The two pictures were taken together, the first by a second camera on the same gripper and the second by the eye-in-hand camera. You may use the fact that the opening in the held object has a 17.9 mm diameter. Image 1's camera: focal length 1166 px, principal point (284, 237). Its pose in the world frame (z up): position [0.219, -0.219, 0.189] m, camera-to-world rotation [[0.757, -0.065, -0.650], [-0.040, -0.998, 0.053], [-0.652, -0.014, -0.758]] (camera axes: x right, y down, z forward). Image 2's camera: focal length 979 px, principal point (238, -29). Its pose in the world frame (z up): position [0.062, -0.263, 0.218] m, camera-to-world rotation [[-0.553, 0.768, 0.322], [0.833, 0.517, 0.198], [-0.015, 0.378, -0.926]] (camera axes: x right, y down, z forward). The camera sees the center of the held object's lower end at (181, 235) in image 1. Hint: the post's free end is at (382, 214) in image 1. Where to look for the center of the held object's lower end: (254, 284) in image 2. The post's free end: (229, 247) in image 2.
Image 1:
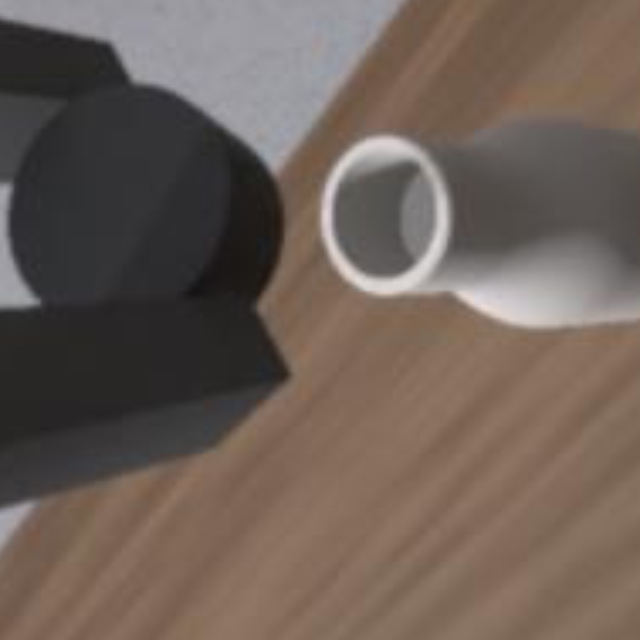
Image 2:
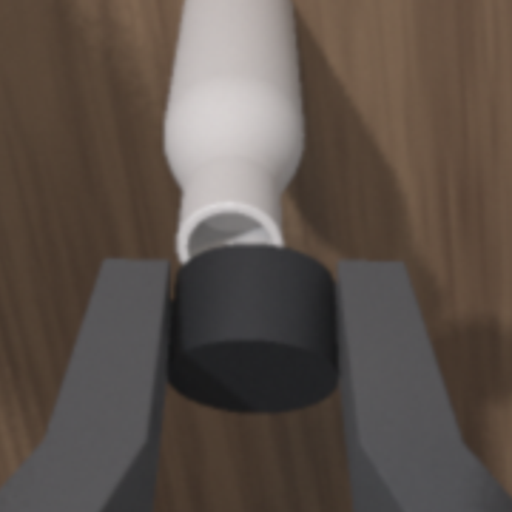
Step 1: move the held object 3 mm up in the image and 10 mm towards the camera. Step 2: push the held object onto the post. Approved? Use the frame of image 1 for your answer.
Not yet. Swing the held object's tail end 12 degrees down in the image and 18 degrees away from the camera, pivoting on its leading end. Then make that move, and push it straight on.

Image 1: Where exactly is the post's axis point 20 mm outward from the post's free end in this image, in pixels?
(254, 207)

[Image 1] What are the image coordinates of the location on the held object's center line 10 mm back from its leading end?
(131, 211)

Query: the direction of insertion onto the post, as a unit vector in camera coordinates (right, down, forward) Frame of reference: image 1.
[0.65, 0.01, 0.76]

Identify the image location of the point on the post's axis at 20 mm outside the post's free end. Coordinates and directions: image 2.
(226, 338)

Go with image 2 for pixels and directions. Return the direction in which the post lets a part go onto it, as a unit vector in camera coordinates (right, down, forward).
[0.01, -0.38, 0.93]

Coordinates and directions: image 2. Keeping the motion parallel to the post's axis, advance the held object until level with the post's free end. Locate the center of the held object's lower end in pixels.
(254, 198)

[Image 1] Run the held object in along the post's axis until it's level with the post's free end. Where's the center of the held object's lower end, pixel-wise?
(309, 238)
